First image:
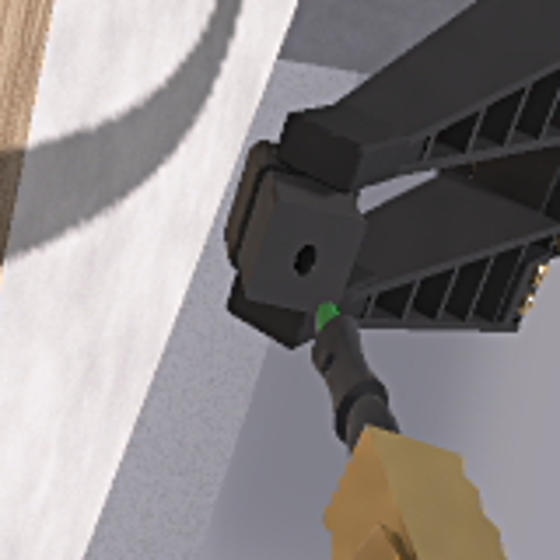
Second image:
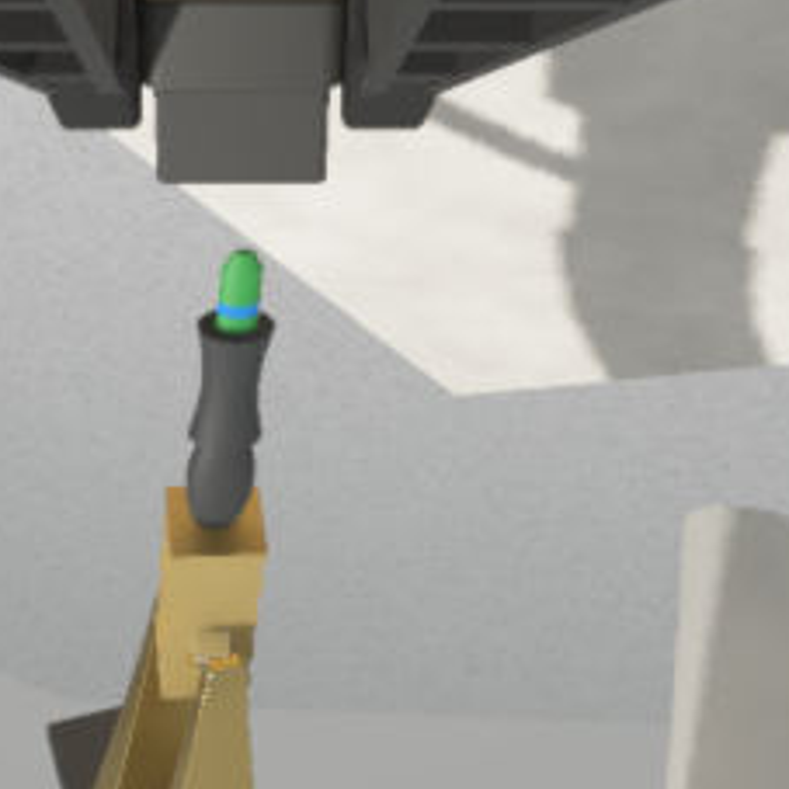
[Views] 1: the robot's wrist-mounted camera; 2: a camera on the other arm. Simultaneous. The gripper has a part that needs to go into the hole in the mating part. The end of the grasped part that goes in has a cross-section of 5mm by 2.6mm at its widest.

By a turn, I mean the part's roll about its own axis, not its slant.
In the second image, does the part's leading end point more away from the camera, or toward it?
Toward
